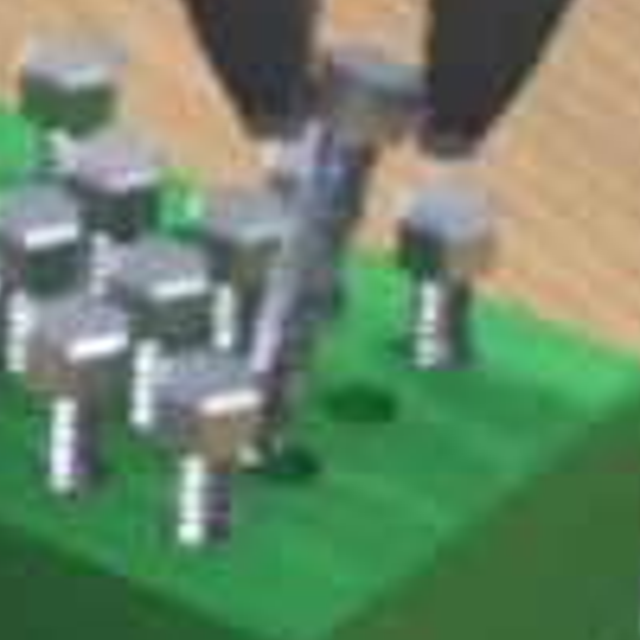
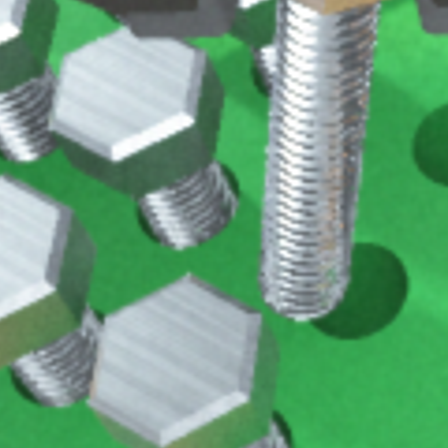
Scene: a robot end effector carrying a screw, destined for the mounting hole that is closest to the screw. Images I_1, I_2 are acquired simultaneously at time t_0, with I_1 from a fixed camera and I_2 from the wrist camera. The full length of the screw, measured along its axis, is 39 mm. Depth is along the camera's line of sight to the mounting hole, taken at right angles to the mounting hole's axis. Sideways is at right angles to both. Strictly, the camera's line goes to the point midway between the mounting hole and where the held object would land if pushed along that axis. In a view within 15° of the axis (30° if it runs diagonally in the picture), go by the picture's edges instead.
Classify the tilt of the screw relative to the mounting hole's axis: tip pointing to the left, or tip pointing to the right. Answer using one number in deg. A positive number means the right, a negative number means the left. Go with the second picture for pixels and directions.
-16
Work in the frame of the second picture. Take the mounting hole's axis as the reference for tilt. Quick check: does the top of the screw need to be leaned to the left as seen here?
Yes.
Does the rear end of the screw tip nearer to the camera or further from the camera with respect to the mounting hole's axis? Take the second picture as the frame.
Further
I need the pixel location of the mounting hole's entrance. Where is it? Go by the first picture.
(282, 464)
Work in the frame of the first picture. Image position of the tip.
(247, 446)
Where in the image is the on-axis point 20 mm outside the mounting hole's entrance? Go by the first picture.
(294, 277)
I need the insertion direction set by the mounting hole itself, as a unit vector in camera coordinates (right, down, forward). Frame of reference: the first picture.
[-0.02, 0.90, 0.43]
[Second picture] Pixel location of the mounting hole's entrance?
(355, 290)
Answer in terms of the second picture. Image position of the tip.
(302, 285)
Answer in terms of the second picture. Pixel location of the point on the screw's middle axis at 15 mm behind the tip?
(315, 149)
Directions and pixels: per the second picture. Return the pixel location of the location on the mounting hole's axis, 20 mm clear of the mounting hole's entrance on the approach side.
(295, 145)
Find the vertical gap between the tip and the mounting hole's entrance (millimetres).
1.8 mm
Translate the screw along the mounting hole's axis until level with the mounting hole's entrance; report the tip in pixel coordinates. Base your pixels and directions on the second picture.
(308, 296)
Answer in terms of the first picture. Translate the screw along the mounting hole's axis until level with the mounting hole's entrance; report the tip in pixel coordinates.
(246, 463)
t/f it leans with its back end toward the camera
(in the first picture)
false
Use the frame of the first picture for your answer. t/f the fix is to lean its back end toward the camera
true
